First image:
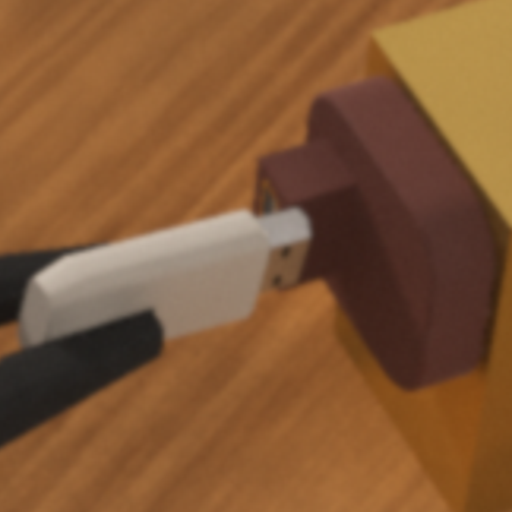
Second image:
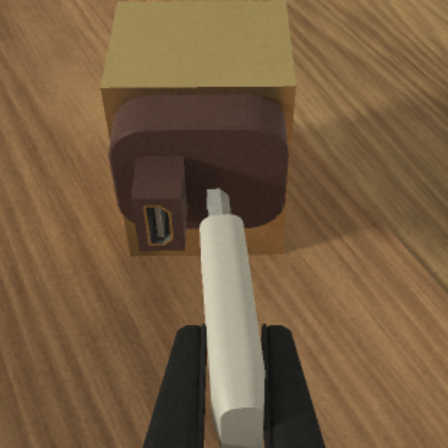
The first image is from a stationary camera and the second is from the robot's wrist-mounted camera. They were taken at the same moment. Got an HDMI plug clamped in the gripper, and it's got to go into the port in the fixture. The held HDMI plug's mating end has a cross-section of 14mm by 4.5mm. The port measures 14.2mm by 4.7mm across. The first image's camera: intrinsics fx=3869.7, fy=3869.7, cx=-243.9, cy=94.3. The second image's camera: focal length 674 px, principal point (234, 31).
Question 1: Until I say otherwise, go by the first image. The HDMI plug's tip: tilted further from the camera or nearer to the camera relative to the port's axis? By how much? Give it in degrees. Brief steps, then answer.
If it were straight, the HDMI plug would be seen about 69° from end-on
It's seen about 59° from end-on
Its rear end leans 69 - 59 = 10° nearer to the camera, so its tip points further from the camera
Answer: Further, 10°

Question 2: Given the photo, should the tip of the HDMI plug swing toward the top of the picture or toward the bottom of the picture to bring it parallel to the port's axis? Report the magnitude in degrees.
Up, 2°

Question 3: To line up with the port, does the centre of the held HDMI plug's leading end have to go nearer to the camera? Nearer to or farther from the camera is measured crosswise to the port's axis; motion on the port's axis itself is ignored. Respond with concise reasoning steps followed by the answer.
The first image: tip at (296, 250), port at (268, 225)
The second image: tip at (218, 212), port at (159, 225)
Let g be the gap along the axis, d the offset away from the first image's camera, and s the offset downward in the first image
s ≈ 5.0 mm
In the first image it looks -2.9 mm out along the axis: 0.94 g + 0.35 d = -2.9
In the second image it looks 12.3 mm across the axis (right is positive): -0.53 d + 0.85 s = 12.3
Solving: g = 2.6 mm, d = -15.2 mm
Answer: No
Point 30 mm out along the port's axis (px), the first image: (93, 278)
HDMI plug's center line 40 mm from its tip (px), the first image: (72, 310)
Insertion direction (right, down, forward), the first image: [0.93, -0.27, 0.24]
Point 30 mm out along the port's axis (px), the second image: (147, 361)
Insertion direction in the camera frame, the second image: [-0.01, -0.64, 0.77]
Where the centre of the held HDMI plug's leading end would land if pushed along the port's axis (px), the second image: (218, 201)
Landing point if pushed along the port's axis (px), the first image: (312, 245)

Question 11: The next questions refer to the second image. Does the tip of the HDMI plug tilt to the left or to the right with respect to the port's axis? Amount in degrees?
Left, 4°

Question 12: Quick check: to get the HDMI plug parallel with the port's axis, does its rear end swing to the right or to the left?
Left
